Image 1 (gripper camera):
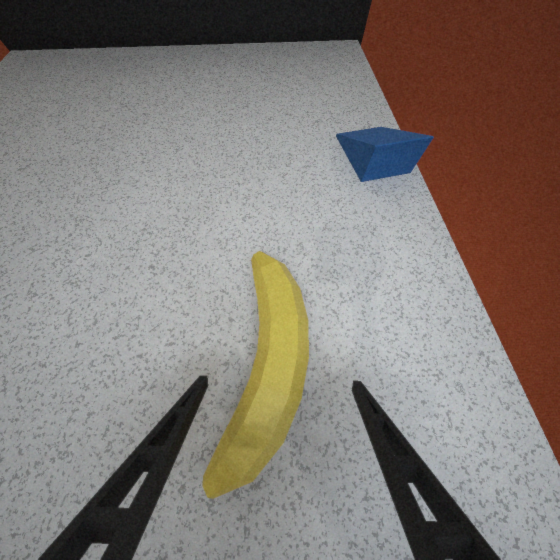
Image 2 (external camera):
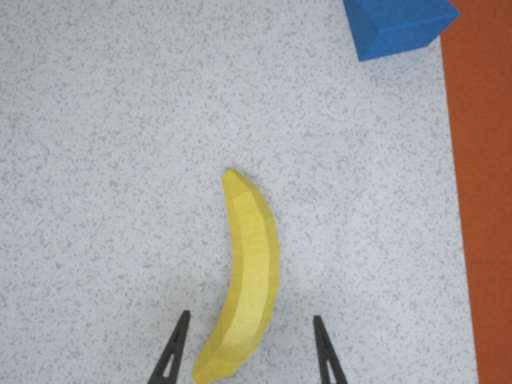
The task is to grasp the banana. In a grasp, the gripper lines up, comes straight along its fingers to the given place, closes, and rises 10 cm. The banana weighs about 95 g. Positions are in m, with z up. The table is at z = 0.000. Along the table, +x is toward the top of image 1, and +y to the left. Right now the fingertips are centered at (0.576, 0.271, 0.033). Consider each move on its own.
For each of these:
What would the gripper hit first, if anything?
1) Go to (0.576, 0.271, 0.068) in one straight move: Nothing
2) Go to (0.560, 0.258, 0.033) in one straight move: Nothing
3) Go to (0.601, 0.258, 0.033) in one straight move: Nothing
